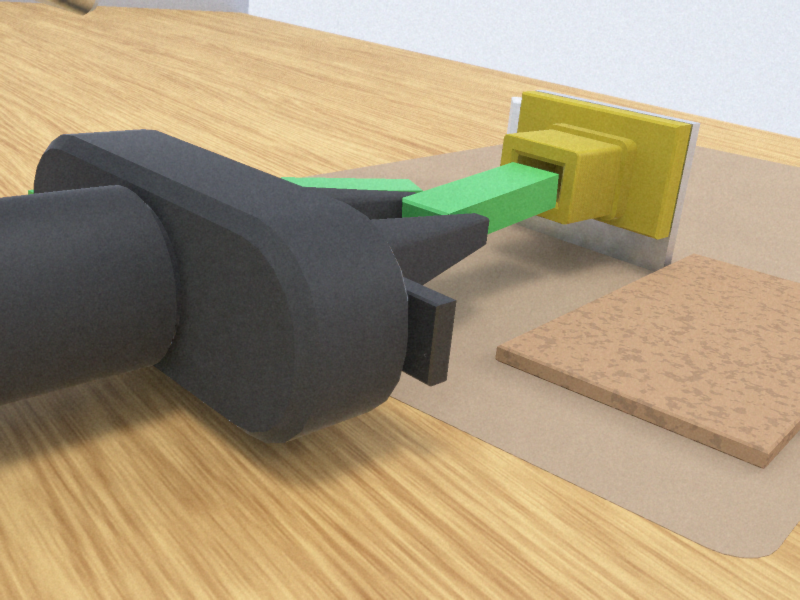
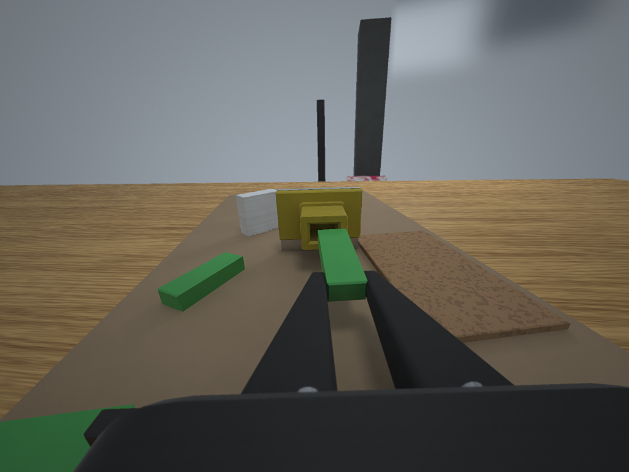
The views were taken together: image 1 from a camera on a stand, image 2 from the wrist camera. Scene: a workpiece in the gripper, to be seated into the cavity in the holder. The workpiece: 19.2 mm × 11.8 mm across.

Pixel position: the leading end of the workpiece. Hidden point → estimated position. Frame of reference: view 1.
(535, 183)

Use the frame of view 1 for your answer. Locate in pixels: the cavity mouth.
(534, 178)

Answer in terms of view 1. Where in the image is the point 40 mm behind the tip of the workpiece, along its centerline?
(461, 210)

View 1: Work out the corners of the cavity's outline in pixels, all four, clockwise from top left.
(515, 154), (560, 167), (554, 203), (510, 189)

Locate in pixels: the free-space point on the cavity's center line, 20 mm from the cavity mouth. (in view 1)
(498, 184)

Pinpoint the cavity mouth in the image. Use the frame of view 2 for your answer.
(324, 233)

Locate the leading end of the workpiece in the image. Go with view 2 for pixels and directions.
(331, 236)

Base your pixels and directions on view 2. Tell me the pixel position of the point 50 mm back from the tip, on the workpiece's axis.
(344, 281)

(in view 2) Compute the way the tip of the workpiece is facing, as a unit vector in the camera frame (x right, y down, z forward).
[-0.06, -0.46, 0.88]

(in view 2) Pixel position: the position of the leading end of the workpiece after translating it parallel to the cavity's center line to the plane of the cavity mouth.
(331, 233)

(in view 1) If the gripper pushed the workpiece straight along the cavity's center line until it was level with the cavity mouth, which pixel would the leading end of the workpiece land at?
(545, 182)

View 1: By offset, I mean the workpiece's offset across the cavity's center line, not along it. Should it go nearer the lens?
No

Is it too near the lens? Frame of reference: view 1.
Yes

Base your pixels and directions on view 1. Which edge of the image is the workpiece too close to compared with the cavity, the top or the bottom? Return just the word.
bottom

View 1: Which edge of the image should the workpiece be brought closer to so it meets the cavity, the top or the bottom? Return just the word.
top

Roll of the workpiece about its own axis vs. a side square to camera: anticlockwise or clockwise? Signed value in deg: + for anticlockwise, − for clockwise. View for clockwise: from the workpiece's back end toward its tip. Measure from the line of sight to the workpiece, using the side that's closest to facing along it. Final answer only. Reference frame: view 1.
-29.5

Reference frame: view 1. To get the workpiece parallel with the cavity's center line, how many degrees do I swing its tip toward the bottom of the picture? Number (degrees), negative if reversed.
6.6

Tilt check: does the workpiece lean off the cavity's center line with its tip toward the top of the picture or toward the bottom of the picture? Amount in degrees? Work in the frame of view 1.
Up, 6.6°
